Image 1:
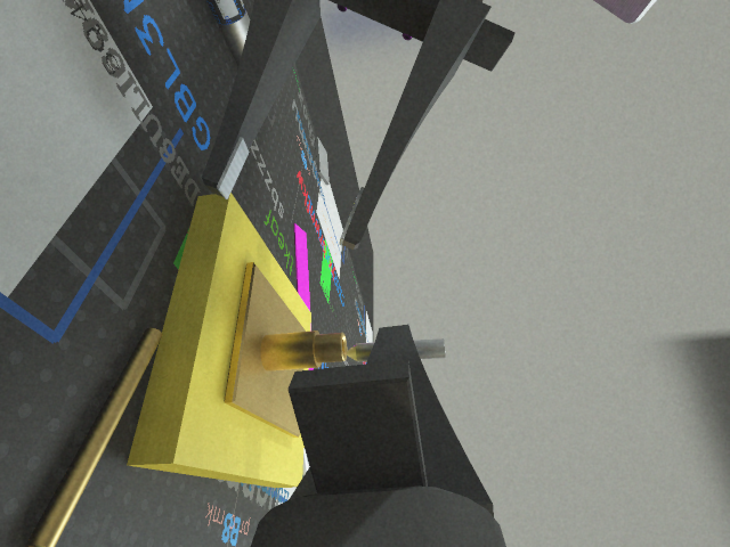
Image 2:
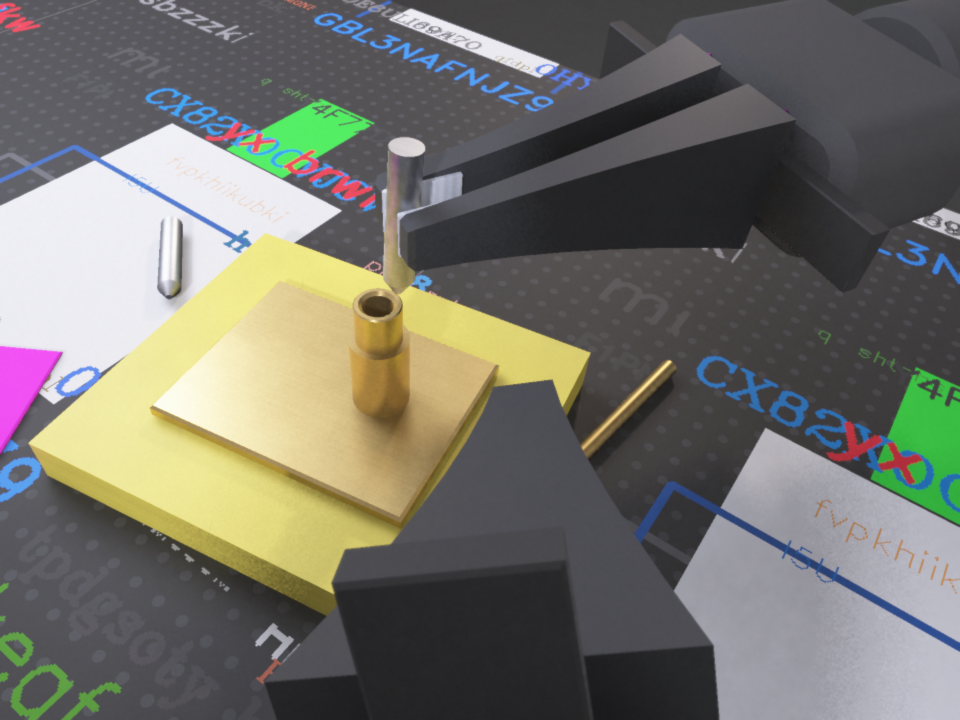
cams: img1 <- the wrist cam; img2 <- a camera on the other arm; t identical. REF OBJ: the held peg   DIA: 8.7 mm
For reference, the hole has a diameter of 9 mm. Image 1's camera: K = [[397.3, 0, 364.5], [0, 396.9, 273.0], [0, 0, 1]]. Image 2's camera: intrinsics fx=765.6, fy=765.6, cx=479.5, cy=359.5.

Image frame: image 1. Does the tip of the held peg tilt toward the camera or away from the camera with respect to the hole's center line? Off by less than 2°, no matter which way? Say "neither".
Away

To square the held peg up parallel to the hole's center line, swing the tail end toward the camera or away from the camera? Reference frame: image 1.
Away

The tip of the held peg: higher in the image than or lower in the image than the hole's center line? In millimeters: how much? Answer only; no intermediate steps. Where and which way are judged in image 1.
Lower, 3.2 mm

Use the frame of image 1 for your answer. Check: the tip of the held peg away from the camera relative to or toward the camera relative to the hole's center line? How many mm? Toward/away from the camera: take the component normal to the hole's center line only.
Toward, 5.2 mm

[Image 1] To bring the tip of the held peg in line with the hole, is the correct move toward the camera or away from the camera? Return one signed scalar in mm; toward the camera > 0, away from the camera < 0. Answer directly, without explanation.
-5.2
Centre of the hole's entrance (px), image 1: (344, 346)
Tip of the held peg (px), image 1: (347, 353)
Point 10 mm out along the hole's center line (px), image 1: (364, 345)
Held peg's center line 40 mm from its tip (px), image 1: (432, 348)
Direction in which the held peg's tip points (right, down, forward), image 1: [-0.98, 0.09, 0.19]
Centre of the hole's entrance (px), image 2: (377, 303)
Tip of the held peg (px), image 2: (397, 292)
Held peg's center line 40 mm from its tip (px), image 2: (405, 167)
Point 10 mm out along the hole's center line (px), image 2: (376, 276)
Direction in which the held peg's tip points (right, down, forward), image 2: [-0.12, 0.70, 0.71]
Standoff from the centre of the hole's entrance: 2.3 mm
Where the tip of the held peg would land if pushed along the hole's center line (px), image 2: (397, 298)
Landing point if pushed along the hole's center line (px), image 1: (342, 353)
